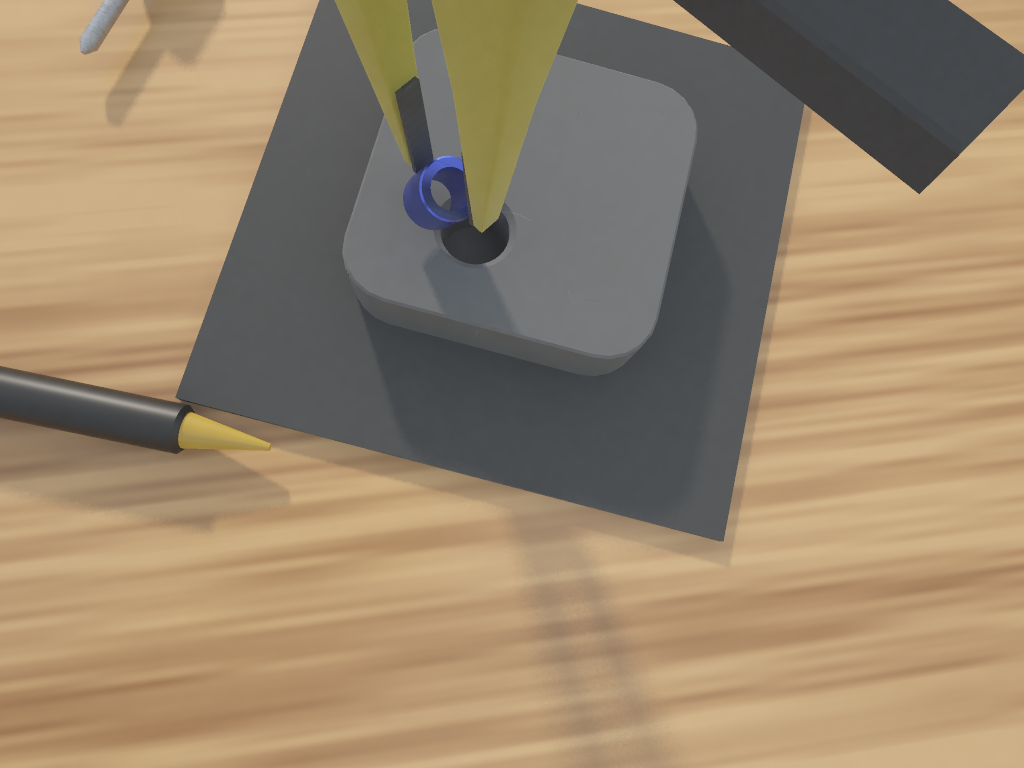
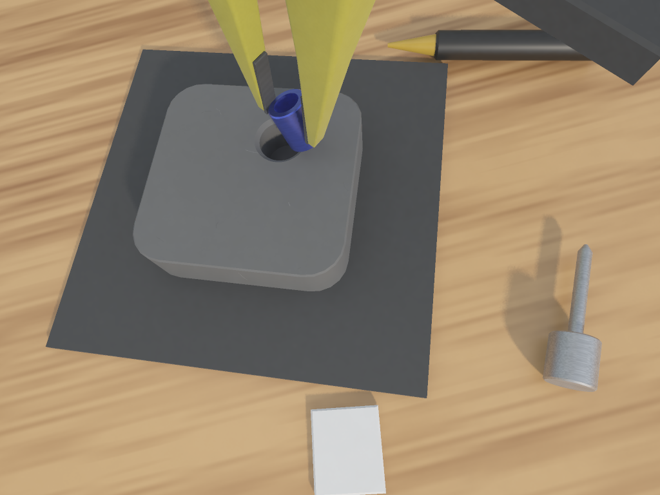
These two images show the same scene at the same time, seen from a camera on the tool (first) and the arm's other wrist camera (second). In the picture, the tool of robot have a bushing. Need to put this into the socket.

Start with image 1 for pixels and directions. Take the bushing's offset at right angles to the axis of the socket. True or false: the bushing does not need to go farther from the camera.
True
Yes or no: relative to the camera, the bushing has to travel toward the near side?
Yes
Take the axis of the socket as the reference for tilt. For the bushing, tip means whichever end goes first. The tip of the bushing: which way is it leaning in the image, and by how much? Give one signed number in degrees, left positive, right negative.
16°
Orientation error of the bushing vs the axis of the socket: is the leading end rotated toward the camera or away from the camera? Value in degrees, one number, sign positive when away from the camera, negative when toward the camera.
17
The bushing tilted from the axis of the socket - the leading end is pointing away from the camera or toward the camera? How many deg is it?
away, 17°
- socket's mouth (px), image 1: (475, 228)
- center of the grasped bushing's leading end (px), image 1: (432, 200)
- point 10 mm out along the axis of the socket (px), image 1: (476, 209)
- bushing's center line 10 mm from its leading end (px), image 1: (444, 192)
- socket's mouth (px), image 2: (280, 138)
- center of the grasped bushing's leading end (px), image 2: (306, 137)
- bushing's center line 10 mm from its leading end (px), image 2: (293, 114)
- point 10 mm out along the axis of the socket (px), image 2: (274, 121)
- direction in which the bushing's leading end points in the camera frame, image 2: [0.39, 0.53, 0.75]
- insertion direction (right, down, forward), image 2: [0.09, 0.34, 0.94]
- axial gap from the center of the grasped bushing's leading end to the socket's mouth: 4.8 mm
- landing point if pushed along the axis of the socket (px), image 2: (308, 145)
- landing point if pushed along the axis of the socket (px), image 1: (432, 209)
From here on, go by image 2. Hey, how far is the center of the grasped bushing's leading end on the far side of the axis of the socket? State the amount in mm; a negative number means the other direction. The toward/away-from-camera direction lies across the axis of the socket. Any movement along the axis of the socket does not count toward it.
-5.5
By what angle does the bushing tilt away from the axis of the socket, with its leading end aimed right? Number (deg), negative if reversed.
14
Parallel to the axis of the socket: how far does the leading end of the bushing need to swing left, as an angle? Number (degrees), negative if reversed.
14
